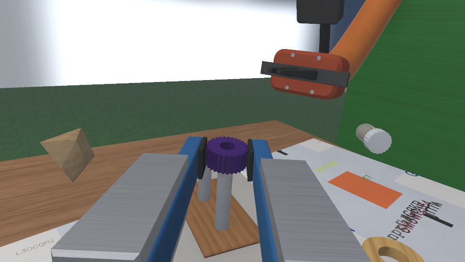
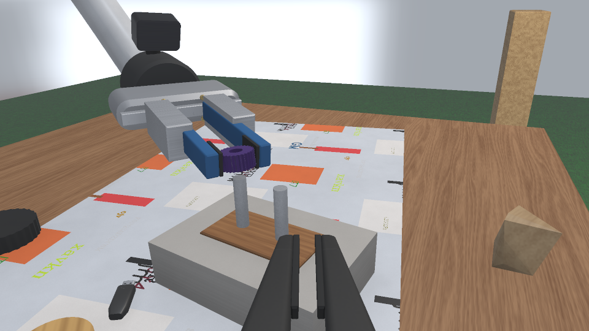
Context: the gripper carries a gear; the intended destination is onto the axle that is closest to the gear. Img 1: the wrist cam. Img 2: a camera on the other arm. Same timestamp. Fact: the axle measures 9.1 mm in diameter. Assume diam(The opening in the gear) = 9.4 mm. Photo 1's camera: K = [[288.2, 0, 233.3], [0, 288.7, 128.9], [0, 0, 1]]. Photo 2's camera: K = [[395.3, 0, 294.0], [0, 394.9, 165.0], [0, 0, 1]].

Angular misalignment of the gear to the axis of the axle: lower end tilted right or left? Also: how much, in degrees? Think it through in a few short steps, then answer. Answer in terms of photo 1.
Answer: Lower end at (225, 162)
10 mm back along its center line: (227, 147)
If it were straight, that would be at (227, 147)
The difference has a component of 0.5 px right
At about 1.75 px/mm, that's 0.5 / 1.75 = 0.3 mm
Its top leans asin(0.3 / 10) = 2° that way, so its lower end points left
Answer: Left, 2°

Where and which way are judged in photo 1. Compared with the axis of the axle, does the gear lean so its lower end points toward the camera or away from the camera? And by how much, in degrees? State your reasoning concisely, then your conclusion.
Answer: Lower end at (225, 162)
10 mm back along its center line: (227, 147)
If it were straight, that would be at (227, 147)
The difference has a component of 0.6 px toward the camera
At about 0.68 px/mm, that's 0.6 / 0.68 = 0.9 mm
Its top leans asin(0.9 / 10) = 5° that way, so its lower end points away from the camera
Answer: Away, 5°

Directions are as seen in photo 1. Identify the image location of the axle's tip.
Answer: (225, 173)

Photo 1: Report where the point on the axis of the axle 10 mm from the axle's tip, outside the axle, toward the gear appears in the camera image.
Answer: (226, 158)

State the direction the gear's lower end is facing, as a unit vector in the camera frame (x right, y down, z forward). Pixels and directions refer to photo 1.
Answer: [-0.10, 0.91, 0.41]

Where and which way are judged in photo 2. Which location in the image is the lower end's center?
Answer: (238, 166)

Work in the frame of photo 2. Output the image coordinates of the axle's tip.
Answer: (239, 177)

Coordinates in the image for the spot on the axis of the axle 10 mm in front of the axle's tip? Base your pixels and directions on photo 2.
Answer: (238, 163)

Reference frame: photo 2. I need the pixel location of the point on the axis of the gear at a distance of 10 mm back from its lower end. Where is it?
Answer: (236, 152)

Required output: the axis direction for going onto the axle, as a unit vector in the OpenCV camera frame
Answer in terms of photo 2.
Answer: [0.02, 0.92, 0.38]

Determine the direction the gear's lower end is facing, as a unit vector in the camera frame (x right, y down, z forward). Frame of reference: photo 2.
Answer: [0.09, 0.94, 0.32]

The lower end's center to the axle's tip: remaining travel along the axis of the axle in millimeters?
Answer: 7.6 mm

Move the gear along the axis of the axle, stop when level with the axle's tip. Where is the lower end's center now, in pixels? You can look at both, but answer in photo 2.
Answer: (238, 176)

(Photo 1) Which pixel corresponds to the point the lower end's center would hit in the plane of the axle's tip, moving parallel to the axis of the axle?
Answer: (225, 174)

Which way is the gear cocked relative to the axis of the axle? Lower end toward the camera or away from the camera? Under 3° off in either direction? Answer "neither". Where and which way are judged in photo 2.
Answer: Toward

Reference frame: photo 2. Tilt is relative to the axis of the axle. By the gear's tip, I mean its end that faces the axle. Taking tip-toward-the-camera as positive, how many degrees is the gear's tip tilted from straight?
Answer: 4 degrees
